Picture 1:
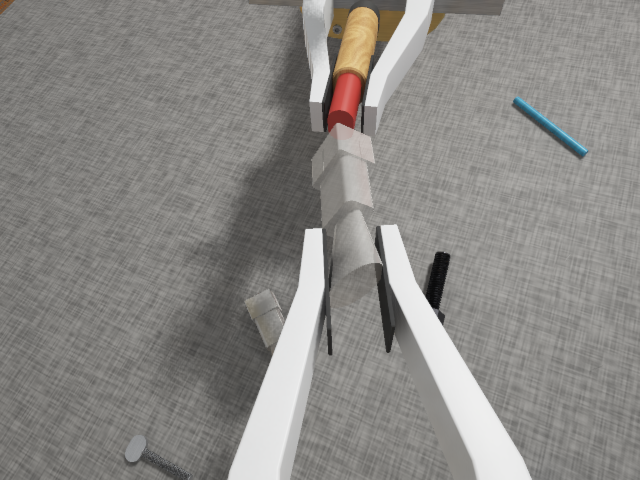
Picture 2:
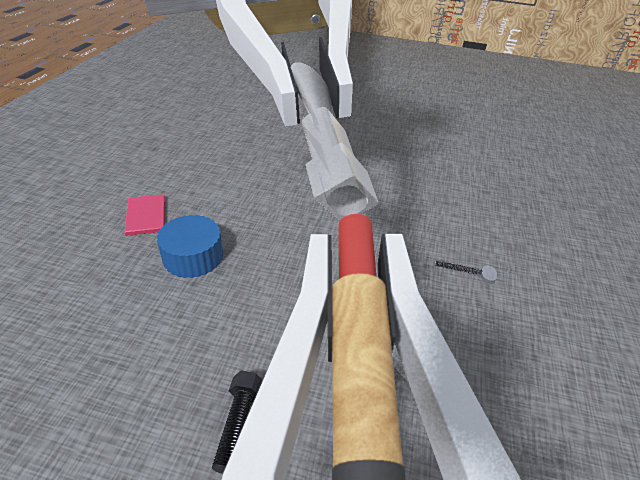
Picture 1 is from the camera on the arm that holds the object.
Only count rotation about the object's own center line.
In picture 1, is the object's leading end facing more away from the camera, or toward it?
away
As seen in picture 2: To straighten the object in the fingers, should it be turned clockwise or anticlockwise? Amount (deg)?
clockwise, 31°
